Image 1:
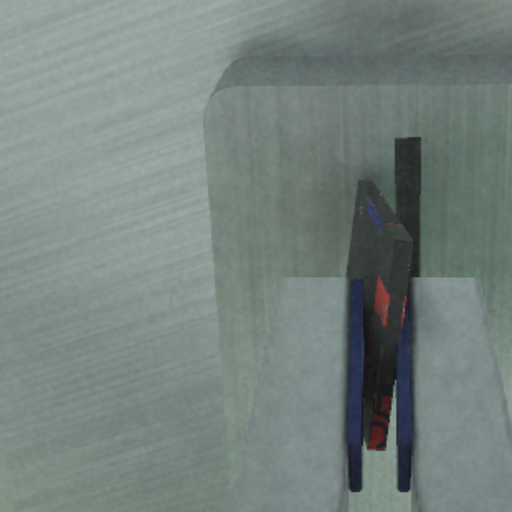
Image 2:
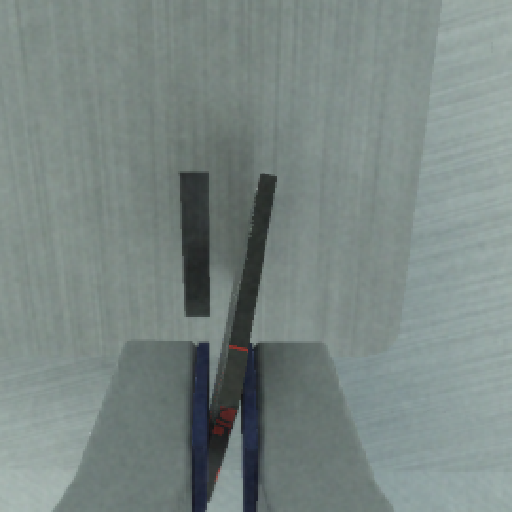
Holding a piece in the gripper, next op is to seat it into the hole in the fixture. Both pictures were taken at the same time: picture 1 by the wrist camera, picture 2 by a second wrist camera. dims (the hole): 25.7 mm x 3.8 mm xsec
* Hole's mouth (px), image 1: (407, 217)
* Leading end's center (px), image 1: (354, 260)
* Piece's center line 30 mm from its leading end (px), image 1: (387, 339)
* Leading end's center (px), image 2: (254, 232)
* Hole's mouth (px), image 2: (195, 247)
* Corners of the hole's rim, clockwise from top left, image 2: (179, 171), (208, 171), (210, 316), (184, 316)
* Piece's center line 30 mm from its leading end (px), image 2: (217, 441)
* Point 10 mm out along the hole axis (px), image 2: (193, 297)
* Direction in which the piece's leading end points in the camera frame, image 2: [0.17, -0.73, 0.67]
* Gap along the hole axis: 3.1 mm
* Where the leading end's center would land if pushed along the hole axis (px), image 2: (253, 217)
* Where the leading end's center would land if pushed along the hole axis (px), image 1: (355, 249)
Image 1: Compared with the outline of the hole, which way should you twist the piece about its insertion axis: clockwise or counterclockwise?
Twist it counterclockwise.
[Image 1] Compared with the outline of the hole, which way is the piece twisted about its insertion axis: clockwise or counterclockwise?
It's twisted clockwise.
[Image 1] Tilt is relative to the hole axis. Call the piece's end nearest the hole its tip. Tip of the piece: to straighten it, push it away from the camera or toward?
Toward
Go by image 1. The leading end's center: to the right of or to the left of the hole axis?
Left
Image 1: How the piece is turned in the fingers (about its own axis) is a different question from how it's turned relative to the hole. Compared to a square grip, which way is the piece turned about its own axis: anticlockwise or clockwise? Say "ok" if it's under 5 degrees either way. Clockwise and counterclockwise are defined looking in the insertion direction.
Clockwise
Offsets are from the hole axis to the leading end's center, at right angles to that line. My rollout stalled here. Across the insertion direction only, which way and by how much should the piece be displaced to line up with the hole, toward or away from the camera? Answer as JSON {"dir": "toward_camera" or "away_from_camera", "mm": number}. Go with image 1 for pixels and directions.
{"dir": "toward_camera", "mm": 5.3}
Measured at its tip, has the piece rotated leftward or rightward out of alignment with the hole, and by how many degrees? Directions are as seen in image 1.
Leftward, 9°
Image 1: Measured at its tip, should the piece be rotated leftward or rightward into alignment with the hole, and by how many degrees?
Rightward, 9°
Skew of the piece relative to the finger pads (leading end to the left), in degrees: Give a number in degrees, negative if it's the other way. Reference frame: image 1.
9
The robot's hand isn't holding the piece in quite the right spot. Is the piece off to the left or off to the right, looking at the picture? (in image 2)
It's off to the right.
